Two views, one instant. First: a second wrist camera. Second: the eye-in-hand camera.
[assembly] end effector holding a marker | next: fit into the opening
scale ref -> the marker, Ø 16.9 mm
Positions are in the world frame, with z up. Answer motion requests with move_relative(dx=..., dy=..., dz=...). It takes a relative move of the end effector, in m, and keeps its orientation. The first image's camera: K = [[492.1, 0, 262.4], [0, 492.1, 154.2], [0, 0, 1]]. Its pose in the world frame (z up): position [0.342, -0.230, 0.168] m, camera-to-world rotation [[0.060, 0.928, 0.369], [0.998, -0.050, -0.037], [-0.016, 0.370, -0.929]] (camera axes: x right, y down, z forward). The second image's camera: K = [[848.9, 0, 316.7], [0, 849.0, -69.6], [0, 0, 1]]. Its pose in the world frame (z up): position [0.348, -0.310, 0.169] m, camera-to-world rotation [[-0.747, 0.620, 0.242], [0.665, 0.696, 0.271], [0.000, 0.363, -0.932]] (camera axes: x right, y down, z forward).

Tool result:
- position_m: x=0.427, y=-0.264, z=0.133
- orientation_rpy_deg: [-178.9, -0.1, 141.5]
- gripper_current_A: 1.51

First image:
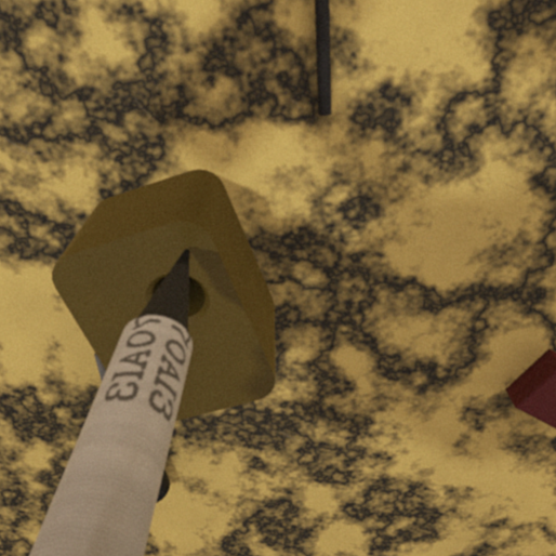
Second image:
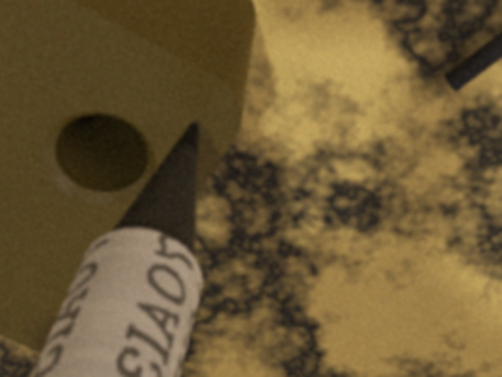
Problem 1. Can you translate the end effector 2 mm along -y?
move_relative(dx=0.000, dy=-0.002, dz=0.000)

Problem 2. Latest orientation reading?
[-178.9, -0.1, 141.5]

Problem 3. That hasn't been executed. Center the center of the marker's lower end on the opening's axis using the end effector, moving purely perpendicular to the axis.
move_relative(dx=0.019, dy=-0.006, dz=0.000)
